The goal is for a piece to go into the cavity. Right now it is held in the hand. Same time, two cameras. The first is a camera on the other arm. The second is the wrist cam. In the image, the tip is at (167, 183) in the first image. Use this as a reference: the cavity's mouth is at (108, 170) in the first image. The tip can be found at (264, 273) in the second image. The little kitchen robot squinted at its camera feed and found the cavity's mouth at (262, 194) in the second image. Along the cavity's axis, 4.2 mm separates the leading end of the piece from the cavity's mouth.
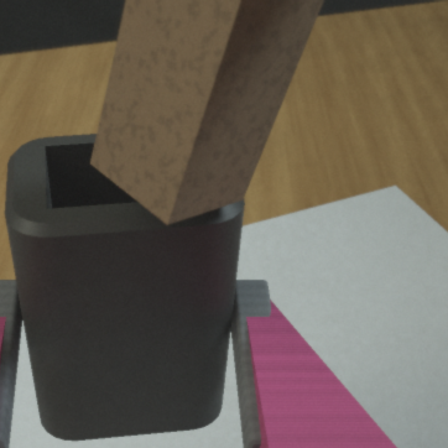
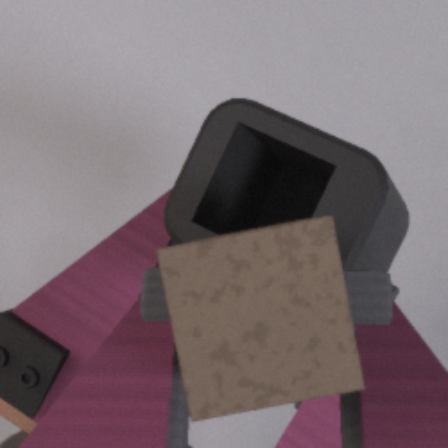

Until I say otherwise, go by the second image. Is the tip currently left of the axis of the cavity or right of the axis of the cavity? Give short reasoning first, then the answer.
Tip at (264, 273), cavity at (262, 194)
Gap along the axis ≈ 4.2 mm
Pushed straight in, it lands at (269, 275)
Its miss has a component of 7.2 px right
Scale that way ≈ 5.63 px/mm
Offset = 7.2 / 5.63 = 1.3 mm
=> Right
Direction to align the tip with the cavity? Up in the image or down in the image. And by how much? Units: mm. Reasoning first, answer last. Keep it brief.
Tip at (264, 273), cavity at (262, 194)
Gap along the axis ≈ 4.2 mm
Pushed straight in, it lands at (269, 275)
Its miss has a component of 81.6 px down in the image
Scale that way ≈ 5.73 px/mm
Offset = 81.6 / 5.73 = 14.2 mm
=> Up, 14.2 mm
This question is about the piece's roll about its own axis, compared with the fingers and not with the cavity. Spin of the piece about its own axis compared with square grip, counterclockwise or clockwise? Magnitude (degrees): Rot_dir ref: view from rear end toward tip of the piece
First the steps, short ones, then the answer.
Across its tip, its midline runs from (219, 282) to (309, 265)
Square in the fingers, that would run from (218, 273) to (310, 274)
So it's rolled about 12° counterclockwise
=> Counterclockwise, 12°
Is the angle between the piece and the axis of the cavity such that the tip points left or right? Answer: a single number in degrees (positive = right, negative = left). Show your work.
Tip at (264, 273)
50 mm back along its center line: (262, 295)
If it were straight, that would be at (168, 242)
The difference has a component of 90.4 px right
At about 8.21 px/mm, that's 90.4 / 8.21 = 11.0 mm
Its rear end leans asin(11.0 / 50) = 13° that way, so its tip points left
=> -13
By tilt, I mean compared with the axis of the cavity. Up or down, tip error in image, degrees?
Up 7°
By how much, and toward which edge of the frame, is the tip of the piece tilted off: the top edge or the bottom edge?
7° toward the top edge
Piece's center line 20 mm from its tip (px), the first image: (212, 36)
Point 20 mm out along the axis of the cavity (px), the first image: (101, 37)
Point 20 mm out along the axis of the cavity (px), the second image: (232, 174)
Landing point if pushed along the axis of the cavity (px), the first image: (166, 209)
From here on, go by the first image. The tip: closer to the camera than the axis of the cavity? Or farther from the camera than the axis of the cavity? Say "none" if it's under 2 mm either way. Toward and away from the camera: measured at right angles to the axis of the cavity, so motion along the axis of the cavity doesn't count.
Closer
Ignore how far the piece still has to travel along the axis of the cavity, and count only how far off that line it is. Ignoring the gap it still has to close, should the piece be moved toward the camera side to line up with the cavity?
No
